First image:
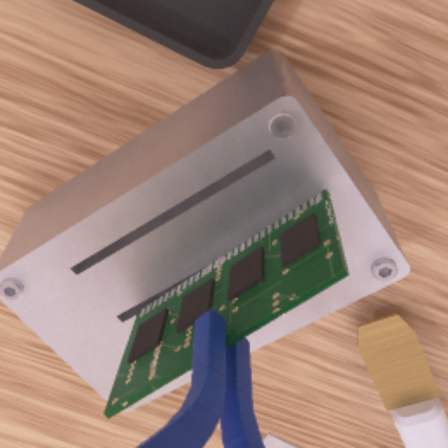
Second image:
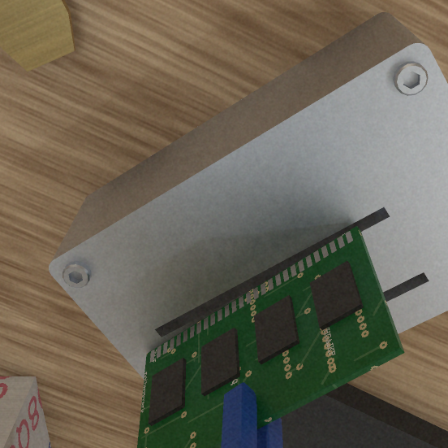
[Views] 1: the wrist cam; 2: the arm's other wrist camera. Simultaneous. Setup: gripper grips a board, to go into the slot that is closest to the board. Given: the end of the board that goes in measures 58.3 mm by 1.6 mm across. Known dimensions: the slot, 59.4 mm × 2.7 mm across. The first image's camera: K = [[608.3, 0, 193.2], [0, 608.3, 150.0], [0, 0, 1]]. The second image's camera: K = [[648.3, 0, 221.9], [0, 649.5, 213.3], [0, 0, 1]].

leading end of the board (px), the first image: (228, 255)
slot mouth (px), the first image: (211, 268)
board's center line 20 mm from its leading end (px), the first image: (222, 302)
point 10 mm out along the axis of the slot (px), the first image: (211, 295)
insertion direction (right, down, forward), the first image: [0.04, -0.44, 0.90]
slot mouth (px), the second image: (266, 276)
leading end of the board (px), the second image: (247, 295)
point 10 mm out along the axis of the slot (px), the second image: (266, 301)
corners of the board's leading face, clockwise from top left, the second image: (149, 351), (352, 227), (356, 232), (153, 355)
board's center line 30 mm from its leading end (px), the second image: (256, 400)
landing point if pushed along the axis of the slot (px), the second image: (247, 293)
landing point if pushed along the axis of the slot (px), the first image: (228, 253)
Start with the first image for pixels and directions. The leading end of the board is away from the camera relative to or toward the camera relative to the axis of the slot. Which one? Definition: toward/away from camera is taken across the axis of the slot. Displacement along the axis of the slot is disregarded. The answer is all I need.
toward
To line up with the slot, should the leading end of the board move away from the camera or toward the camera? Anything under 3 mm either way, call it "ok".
away
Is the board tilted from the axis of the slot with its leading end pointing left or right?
right
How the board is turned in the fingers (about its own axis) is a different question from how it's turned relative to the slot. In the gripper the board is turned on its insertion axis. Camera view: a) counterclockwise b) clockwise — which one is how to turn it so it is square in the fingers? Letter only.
a
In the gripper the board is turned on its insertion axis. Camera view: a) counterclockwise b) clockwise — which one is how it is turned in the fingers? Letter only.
b
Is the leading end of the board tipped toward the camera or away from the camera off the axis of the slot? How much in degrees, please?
away, 6 degrees
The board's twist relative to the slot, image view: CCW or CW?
CCW
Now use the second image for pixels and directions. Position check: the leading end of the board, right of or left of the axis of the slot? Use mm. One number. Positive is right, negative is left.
-4.3
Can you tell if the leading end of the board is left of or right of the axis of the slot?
left
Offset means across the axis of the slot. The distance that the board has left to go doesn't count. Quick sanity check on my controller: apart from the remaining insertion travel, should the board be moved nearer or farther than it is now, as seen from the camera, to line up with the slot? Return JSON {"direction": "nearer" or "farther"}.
{"direction": "nearer"}
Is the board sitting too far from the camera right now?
Yes
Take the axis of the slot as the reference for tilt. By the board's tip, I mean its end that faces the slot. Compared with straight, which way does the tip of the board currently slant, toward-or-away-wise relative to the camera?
Toward the camera
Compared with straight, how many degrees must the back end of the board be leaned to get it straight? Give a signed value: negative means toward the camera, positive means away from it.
-7°
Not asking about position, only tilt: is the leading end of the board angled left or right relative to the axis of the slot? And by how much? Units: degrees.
left, 4 degrees
